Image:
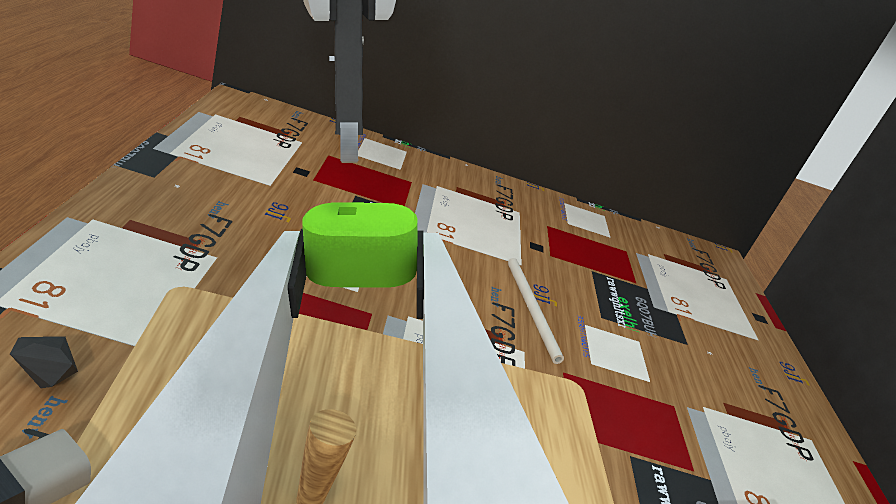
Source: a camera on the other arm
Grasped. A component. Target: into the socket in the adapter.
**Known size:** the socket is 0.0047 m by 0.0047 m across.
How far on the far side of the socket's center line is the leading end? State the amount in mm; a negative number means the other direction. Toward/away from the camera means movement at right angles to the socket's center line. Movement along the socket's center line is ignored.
-3.8
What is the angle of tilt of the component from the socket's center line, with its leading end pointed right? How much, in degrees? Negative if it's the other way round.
-2
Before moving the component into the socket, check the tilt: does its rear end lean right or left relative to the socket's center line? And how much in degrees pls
right, 2°
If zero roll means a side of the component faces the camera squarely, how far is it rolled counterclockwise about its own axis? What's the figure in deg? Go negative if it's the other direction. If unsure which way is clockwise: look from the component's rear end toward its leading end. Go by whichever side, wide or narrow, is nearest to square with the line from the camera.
1
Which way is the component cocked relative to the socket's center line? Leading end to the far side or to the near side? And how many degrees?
near side, 12°
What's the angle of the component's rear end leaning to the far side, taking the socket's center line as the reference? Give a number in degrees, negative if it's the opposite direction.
12
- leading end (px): (349, 161)
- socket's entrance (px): (347, 211)
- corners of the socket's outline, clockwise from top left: (339, 207), (357, 207), (355, 215), (337, 214)
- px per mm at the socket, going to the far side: 1.7
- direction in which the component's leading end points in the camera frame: [-0.03, 0.95, 0.31]
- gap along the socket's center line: 15.4 mm
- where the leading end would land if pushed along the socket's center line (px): (351, 217)
